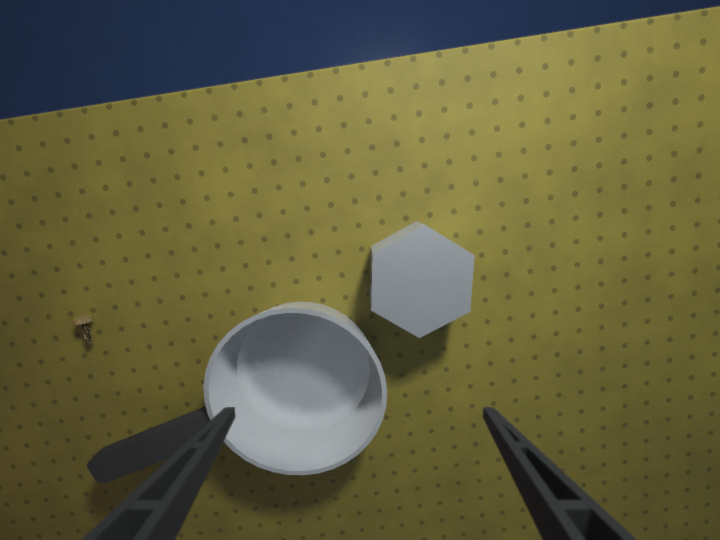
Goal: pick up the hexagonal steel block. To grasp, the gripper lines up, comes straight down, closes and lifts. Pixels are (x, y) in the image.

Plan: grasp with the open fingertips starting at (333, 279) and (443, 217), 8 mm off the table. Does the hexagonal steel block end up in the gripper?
No
